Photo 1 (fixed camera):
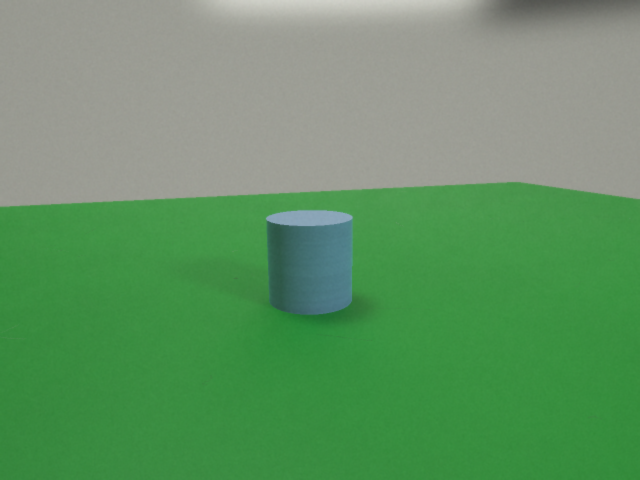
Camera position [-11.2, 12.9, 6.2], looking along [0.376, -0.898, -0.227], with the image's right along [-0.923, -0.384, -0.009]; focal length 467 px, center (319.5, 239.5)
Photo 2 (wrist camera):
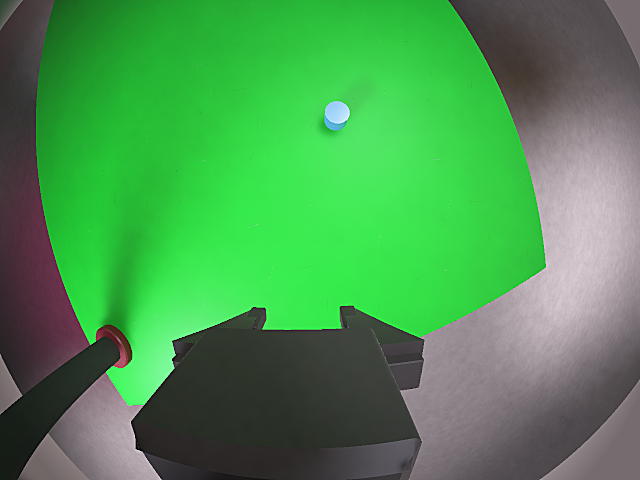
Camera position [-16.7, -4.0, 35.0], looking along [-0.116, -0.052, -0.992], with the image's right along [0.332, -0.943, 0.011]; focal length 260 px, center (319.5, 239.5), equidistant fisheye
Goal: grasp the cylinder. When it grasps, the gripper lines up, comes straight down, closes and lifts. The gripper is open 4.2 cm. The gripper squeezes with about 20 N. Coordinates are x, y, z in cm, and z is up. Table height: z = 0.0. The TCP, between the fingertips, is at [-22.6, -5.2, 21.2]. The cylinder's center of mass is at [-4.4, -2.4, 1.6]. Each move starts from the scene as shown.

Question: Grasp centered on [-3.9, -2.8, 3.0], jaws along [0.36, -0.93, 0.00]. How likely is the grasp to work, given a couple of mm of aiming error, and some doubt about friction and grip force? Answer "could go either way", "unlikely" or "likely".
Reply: could go either way

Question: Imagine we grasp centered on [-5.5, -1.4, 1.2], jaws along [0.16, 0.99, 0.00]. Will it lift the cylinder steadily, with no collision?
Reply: No.

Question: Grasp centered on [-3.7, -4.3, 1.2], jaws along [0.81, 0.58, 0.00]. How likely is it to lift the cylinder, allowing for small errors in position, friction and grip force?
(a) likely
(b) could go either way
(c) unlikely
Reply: c

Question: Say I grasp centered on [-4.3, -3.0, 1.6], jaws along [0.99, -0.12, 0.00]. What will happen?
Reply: It's held firmly, and lifts cleanly.

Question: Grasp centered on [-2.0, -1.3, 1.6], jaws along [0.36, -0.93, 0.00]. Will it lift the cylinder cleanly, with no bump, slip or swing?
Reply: No.

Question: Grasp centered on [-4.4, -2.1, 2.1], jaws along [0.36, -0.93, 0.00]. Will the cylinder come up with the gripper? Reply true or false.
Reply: true

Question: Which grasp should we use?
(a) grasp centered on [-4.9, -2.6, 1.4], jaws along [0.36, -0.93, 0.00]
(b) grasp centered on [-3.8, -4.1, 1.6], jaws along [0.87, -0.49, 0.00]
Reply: (a)

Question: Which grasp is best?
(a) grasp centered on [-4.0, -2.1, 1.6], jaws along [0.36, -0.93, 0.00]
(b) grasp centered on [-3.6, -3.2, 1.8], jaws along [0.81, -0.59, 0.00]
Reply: (a)
